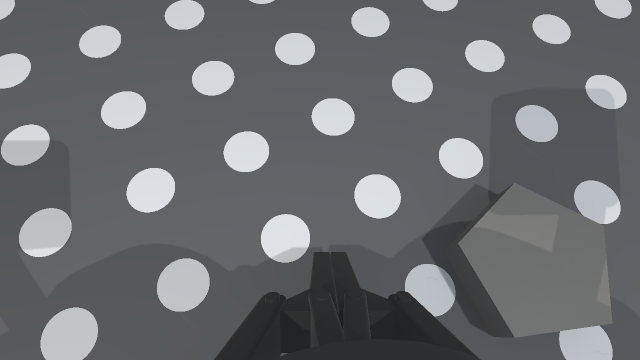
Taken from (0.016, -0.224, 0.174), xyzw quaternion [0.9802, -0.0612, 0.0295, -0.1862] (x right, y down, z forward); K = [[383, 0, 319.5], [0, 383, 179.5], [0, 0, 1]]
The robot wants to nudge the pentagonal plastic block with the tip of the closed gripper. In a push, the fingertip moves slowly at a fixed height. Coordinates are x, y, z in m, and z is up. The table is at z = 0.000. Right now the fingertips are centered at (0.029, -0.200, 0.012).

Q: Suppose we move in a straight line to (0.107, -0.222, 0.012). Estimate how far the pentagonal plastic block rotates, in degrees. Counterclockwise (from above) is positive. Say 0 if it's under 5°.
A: 18
